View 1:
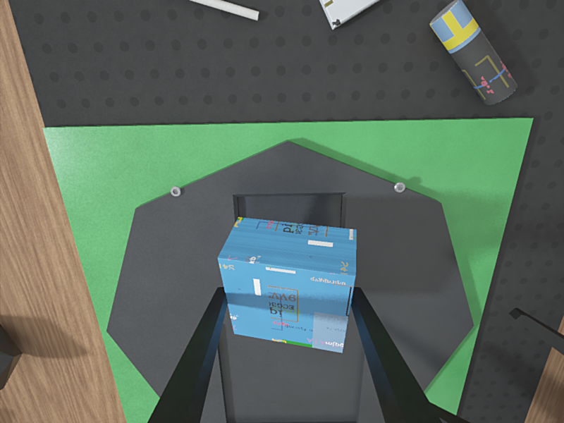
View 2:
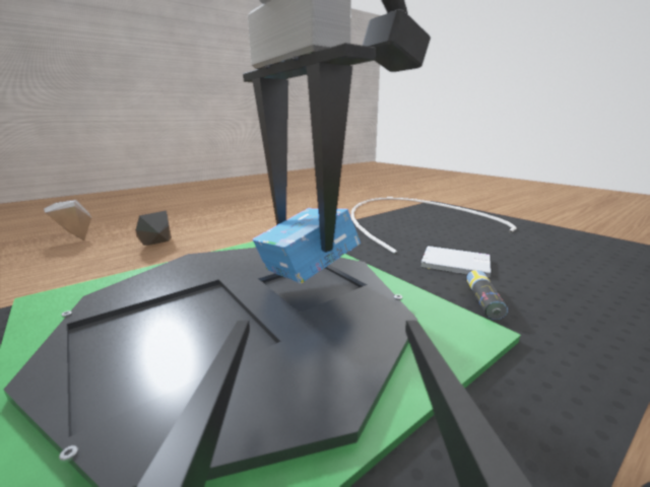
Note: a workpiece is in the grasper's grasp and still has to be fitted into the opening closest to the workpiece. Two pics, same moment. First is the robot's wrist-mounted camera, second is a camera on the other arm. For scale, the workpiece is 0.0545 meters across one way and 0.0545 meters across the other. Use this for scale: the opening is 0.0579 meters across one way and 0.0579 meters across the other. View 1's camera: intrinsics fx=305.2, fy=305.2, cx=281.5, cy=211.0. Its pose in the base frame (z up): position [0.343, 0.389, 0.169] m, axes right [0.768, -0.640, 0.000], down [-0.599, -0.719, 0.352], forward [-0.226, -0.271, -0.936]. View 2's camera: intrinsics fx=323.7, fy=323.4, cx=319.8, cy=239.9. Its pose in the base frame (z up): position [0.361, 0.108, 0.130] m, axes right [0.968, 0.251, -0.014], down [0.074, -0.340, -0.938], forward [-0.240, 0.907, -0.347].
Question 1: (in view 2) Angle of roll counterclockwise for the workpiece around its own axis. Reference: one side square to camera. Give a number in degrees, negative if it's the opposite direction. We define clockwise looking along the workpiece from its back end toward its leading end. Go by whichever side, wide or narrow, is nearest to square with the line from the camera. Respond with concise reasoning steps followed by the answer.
Across its leading end, its midline runs from (282, 276) to (338, 240)
Square to the camera, that would run from (278, 271) to (344, 243)
So it's rolled about 25° counterclockwise
So: 25
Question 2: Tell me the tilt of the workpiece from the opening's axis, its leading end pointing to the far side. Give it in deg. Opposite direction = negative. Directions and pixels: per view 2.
-1
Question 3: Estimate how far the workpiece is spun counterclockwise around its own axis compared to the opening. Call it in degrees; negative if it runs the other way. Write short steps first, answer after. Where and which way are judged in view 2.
Across its leading end, its midline runs from (282, 276) to (338, 240)
Matched to the opening, that would run from (282, 276) to (337, 240)
So it's rolled about 1° clockwise
So: -1
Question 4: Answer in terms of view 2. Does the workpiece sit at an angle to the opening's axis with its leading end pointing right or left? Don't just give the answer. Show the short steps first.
Leading end at (311, 257)
20 mm back along its center line: (301, 233)
If it were straight, that would be at (311, 232)
The difference has a component of 9.4 px left
At about 1.37 px/mm, that's 9.4 / 1.37 = 6.9 mm
Its back end leans asin(6.9 / 20) = 20° that way, so its leading end points right
So: right
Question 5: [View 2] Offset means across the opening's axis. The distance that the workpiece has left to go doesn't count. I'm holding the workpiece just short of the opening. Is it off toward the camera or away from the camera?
It's off toward the camera.
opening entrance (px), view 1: (290, 244)
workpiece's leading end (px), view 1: (295, 264)
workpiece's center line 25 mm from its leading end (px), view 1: (286, 305)
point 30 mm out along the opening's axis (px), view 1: (291, 272)
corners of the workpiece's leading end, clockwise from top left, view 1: (238, 216), (356, 229), (344, 305), (249, 291)
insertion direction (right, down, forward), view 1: [0.00, -0.35, 0.94]
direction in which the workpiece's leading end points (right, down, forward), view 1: [0.20, -0.59, 0.78]
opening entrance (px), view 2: (311, 281)
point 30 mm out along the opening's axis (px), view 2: (310, 245)
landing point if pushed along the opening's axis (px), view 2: (312, 282)
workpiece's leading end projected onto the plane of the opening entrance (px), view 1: (294, 245)
